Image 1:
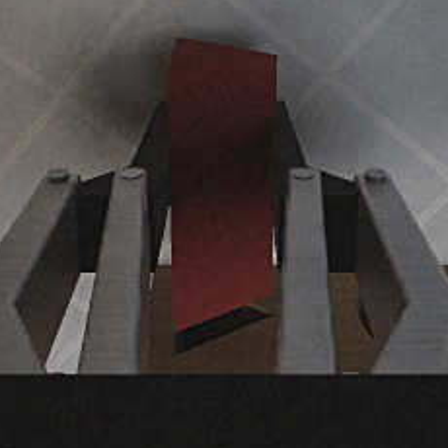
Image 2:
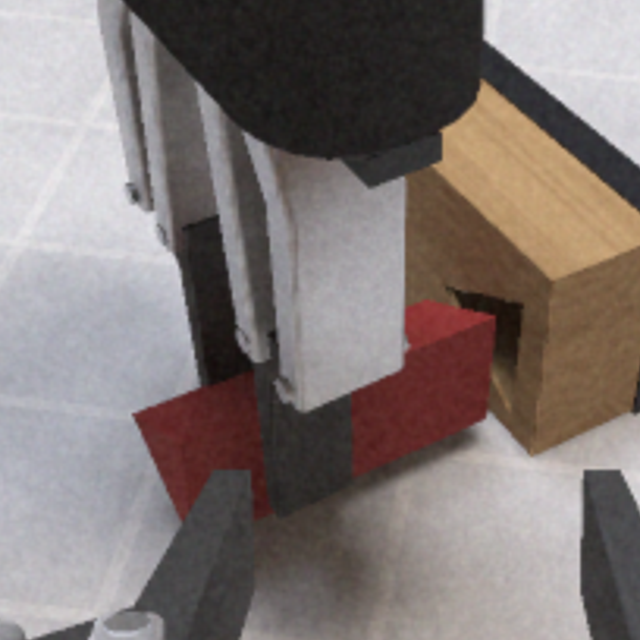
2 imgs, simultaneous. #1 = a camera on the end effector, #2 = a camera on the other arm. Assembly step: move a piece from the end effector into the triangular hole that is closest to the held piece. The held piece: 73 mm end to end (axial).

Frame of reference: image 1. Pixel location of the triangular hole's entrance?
(209, 313)
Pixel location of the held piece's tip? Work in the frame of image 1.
(209, 294)
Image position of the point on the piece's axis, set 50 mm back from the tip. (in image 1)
(207, 137)
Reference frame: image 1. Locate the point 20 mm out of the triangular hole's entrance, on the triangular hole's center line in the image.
(209, 254)
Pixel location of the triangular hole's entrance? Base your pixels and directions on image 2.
(491, 335)
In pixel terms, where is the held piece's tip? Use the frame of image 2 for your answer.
(468, 345)
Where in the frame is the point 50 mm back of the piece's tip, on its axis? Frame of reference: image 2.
(270, 426)
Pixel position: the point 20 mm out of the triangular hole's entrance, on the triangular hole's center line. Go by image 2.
(417, 366)
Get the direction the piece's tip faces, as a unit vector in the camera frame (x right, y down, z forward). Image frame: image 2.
[0.84, -0.34, 0.42]
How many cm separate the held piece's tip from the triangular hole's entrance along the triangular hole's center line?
0.6 cm
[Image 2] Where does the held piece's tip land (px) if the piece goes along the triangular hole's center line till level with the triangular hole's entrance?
(492, 335)
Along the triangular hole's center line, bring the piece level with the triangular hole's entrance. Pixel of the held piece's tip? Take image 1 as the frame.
(209, 313)
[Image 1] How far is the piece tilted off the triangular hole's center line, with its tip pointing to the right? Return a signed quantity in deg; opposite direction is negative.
0
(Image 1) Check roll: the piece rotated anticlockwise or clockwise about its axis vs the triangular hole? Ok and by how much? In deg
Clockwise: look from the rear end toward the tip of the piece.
0 degrees
